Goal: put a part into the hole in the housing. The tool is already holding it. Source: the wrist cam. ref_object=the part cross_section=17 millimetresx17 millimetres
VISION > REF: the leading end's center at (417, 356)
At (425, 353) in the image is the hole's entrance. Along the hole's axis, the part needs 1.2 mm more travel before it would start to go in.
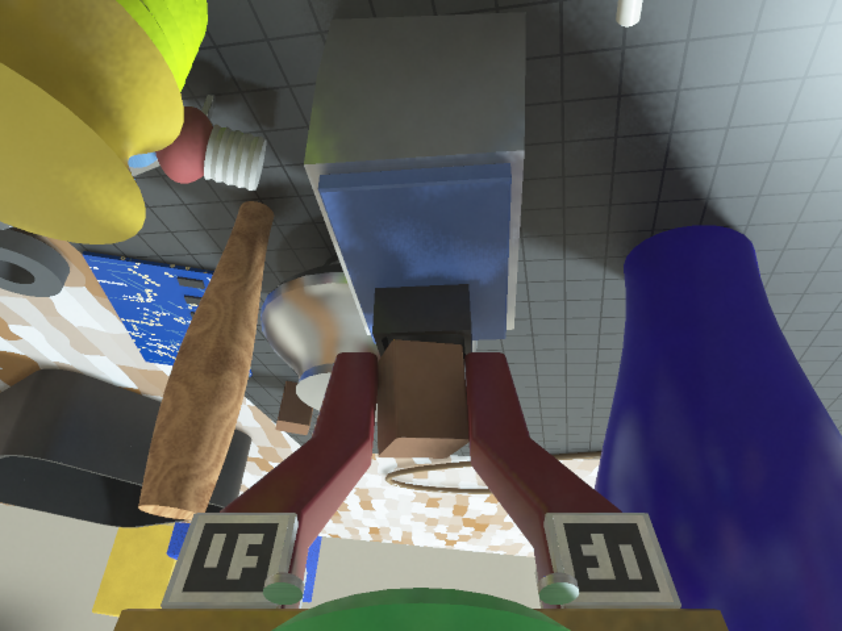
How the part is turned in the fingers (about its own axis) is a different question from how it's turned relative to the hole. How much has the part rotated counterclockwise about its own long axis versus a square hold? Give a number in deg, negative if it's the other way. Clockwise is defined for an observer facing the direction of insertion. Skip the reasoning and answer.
-18

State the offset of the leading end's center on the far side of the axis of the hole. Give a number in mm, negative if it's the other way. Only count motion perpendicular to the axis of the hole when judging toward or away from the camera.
-1.0

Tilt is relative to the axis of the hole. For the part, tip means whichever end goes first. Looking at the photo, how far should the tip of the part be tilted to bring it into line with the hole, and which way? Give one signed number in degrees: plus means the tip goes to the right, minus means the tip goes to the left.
4°

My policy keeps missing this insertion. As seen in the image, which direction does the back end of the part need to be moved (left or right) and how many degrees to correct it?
Left, 4 degrees

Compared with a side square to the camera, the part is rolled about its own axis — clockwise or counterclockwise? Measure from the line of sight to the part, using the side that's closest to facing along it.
clockwise

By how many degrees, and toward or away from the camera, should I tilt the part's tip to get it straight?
4 degrees, away from the camera.

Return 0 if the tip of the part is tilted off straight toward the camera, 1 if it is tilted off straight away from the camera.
0

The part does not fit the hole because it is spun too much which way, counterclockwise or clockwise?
clockwise

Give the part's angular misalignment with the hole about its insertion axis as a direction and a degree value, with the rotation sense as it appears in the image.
clockwise 24 deg
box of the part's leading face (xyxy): [374, 339, 463, 371]
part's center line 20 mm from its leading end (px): (422, 438)
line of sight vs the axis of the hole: 63 deg
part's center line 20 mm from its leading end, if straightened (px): (416, 437)
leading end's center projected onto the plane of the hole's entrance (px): (417, 351)
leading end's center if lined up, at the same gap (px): (425, 358)
